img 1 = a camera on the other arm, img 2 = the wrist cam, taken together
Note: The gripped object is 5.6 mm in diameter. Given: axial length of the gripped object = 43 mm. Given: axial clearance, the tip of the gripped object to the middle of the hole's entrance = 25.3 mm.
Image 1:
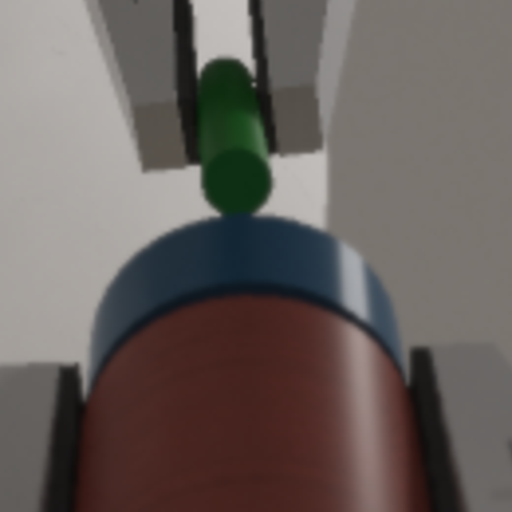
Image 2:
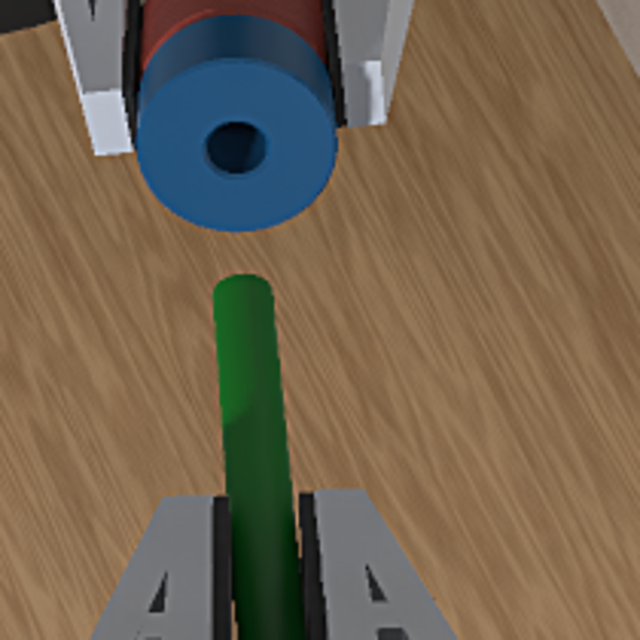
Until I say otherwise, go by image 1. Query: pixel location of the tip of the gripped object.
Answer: (237, 183)
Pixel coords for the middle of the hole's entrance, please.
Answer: (245, 348)
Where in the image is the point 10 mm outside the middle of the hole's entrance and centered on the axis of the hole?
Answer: (242, 278)
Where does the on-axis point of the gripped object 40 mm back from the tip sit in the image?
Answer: (226, 91)
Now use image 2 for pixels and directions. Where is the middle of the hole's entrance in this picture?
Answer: (237, 150)
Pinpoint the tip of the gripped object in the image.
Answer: (242, 293)
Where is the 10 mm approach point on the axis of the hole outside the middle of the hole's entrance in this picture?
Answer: (239, 203)
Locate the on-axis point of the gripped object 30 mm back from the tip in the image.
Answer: (266, 572)
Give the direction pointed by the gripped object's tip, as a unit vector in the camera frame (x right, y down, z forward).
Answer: [-0.09, -0.80, 0.59]
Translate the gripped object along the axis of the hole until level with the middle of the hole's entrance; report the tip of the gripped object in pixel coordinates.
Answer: (237, 149)
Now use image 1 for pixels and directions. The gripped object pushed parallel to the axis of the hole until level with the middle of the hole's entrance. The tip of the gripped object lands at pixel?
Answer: (244, 347)
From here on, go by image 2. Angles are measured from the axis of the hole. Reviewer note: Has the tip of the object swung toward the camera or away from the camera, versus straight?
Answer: The tip has swung 13° toward the camera.
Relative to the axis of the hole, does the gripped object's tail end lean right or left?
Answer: right
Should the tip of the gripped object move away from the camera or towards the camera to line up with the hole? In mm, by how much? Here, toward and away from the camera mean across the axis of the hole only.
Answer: away, 0.1 mm
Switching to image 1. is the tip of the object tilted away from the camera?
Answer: no
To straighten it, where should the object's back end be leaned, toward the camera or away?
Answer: It should be leaned toward the camera.
